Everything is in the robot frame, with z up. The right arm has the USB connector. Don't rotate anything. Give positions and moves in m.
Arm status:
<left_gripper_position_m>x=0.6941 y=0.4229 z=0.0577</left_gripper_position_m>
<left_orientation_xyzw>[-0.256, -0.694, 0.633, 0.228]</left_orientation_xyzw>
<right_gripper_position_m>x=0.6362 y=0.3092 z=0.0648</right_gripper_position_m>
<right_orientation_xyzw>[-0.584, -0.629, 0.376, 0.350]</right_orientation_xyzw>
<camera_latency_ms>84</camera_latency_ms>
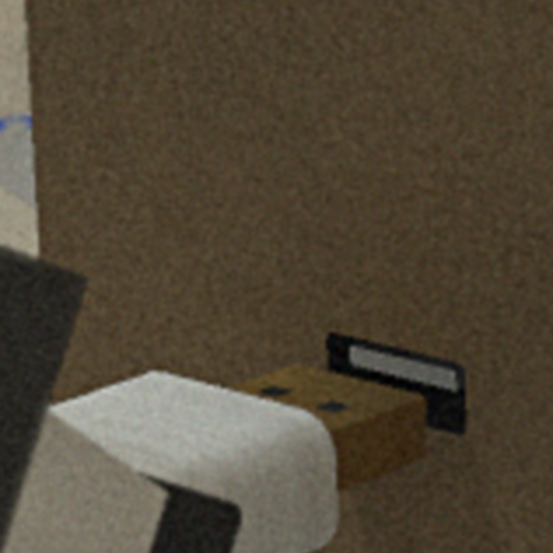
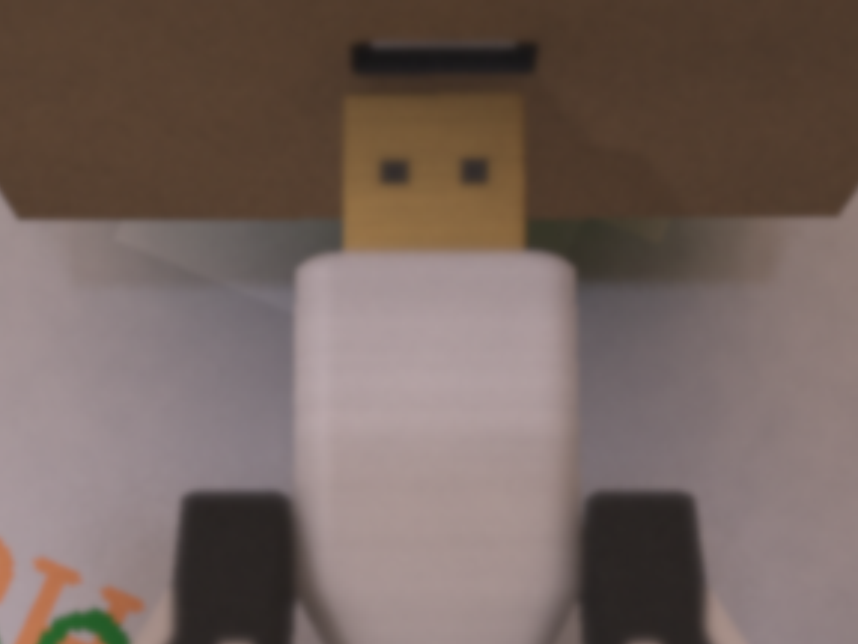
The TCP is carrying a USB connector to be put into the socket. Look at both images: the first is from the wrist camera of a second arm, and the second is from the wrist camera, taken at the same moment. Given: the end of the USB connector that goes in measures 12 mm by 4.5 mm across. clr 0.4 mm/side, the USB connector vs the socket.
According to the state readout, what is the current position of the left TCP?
x=0.6941 y=0.4229 z=0.0577

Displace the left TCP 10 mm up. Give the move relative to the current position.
x=0.0000 y=0.0000 z=0.0100
